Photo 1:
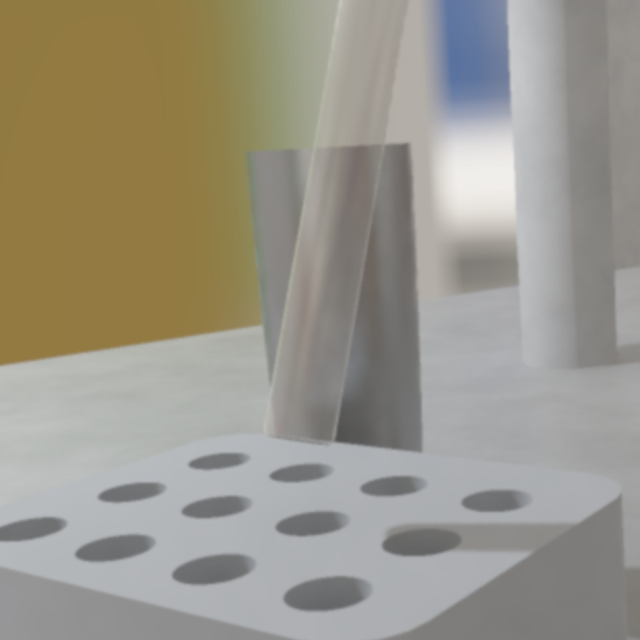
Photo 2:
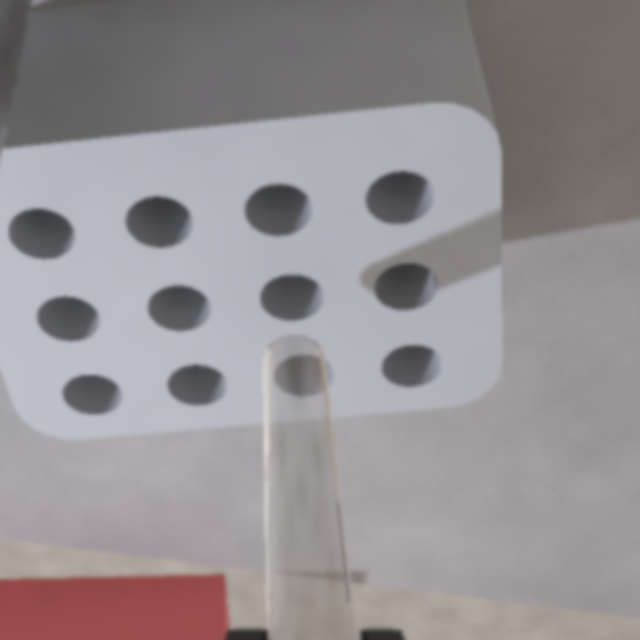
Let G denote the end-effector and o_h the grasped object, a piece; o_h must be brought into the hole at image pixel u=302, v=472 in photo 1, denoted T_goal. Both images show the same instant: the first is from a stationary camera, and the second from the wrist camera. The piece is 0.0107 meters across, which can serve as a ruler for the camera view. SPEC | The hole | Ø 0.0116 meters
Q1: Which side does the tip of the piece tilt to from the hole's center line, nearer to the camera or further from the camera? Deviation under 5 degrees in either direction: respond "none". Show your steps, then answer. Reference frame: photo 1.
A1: If it were straight, the piece would be seen about 76° from end-on
It's seen about 88° from end-on
Its tail end leans 88 - 76 = 12° further from the camera, so its tip points nearer to the camera
Answer: Nearer
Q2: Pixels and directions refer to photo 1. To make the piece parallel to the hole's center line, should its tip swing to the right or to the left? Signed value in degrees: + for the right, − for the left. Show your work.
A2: Tip at [298, 440]
50 mm back along its center line: [353, 122]
If it were straight, that would be at [272, 106]
The difference has a component of 81.7 px to the right
At about 6.67 px/mm, that's 81.7 / 6.67 = 12.2 mm
Its tail end leans asin(12.2 / 50) = 14° that way, so its tip points to the left
Answer: 14
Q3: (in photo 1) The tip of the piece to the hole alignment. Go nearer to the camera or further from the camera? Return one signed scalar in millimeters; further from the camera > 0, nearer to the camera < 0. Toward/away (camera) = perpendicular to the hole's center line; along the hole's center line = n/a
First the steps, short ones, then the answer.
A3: Photo 1: tip at [298, 440], hole at [302, 472]
Photo 2: tip at [294, 359], hole at [159, 222]
Let g be the gap along the axis, d the offset away from photo 1's camera, and s the offset to the right in photo 1
s ≈ -0.2 mm
In photo 1 it looks 4.9 mm out along the axis: 0.96 g + 0.27 d = 4.9
In photo 2 it looks 25.3 mm across the axis (right is positive): -0.84 d + 0.54 s = 25.3
Solving: g = 13.6 mm, d = -30.2 mm
Answer: 30.2
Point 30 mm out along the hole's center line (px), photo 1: [289, 306]
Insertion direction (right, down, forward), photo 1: [0.06, 0.99, 0.12]
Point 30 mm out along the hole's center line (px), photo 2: [147, 349]
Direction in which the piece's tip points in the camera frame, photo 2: [0.00, -0.36, 0.93]
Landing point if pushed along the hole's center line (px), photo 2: [292, 305]
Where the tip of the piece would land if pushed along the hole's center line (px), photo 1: [304, 526]
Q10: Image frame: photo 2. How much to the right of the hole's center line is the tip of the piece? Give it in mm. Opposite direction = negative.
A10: 23.8
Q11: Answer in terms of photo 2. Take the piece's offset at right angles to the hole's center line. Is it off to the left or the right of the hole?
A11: right
